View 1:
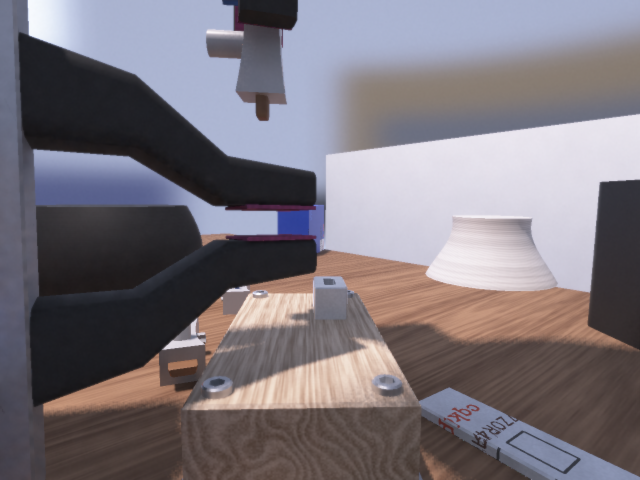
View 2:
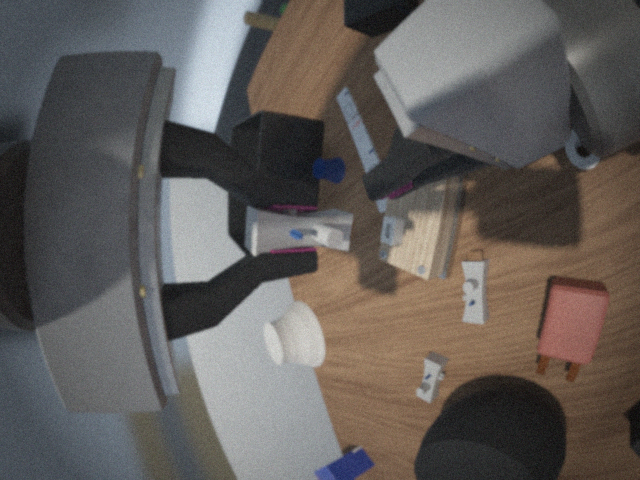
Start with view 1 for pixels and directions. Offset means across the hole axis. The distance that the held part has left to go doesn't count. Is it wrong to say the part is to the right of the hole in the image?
Yes

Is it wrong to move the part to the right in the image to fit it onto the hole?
No

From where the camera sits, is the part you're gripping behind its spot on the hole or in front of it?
In front

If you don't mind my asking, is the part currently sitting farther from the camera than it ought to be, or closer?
closer

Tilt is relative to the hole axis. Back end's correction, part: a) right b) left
b

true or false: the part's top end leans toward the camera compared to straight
true

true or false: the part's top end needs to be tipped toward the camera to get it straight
false
